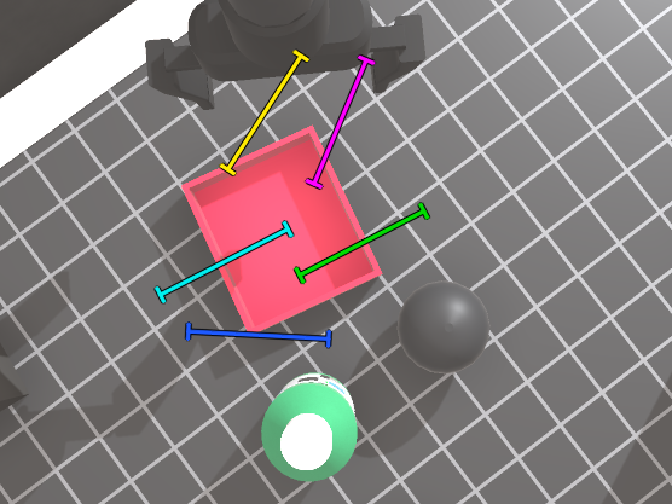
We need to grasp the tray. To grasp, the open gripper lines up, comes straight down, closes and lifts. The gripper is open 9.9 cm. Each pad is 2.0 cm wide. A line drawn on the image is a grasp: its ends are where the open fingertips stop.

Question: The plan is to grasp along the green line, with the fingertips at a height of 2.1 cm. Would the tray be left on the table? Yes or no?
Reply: No
